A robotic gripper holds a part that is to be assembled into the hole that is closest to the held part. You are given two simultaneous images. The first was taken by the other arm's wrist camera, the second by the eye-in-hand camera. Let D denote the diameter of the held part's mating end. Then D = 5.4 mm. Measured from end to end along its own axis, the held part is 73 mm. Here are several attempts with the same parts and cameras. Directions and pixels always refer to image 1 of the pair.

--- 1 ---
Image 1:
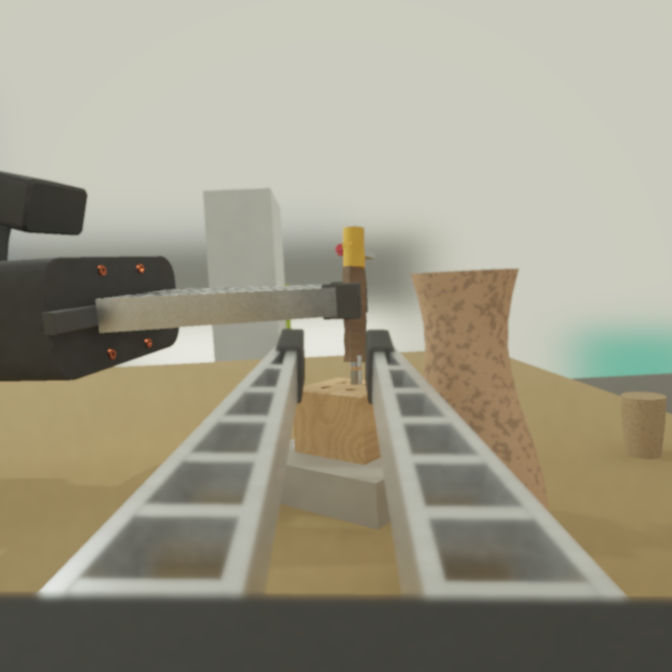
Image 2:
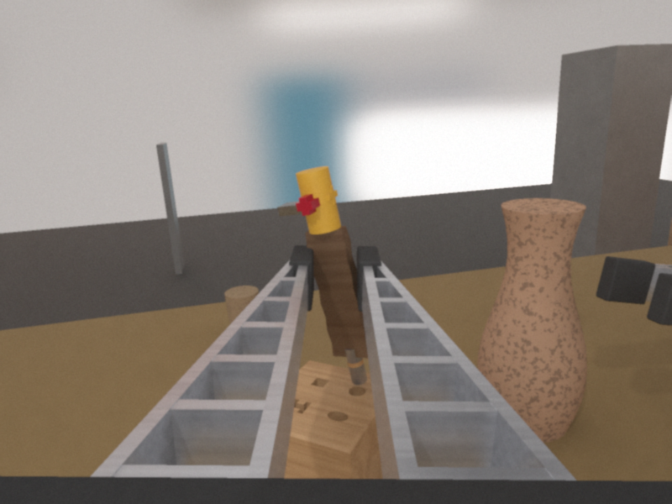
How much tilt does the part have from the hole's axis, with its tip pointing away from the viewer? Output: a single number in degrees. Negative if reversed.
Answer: -9

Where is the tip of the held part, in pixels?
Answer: (356,384)

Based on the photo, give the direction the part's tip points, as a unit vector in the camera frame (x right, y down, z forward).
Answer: [0.01, 1.00, -0.08]

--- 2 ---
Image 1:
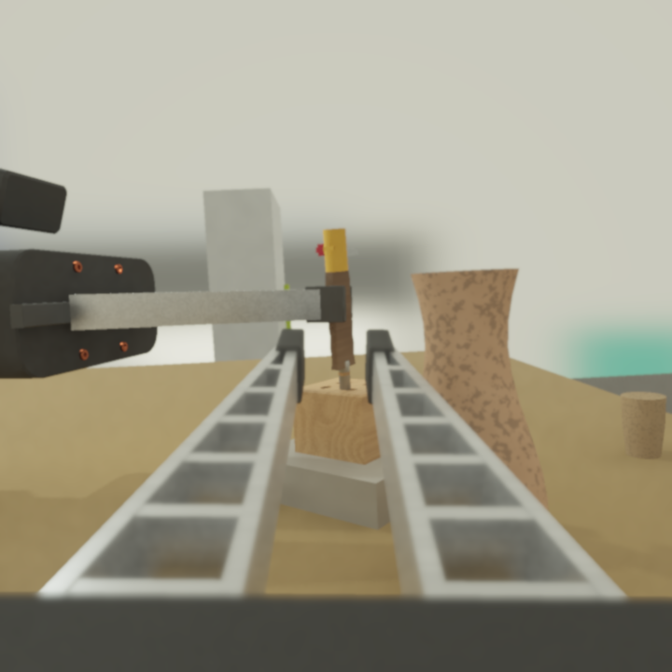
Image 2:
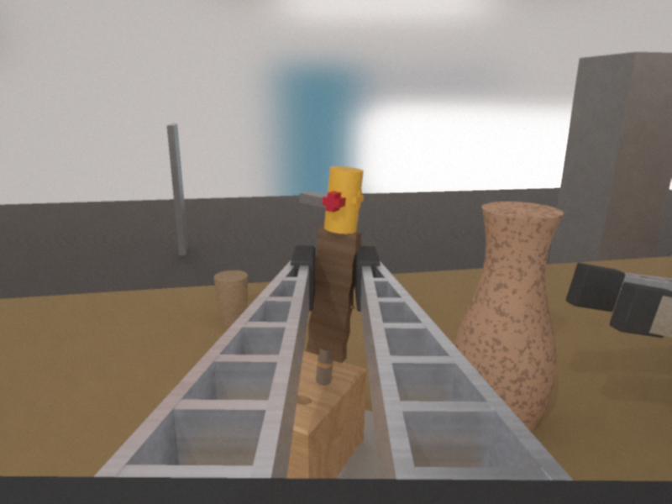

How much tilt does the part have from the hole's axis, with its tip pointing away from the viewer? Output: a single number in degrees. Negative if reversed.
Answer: 5

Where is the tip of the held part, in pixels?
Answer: (345,388)

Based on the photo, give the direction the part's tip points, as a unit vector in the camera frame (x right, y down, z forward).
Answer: [0.07, 0.98, 0.18]
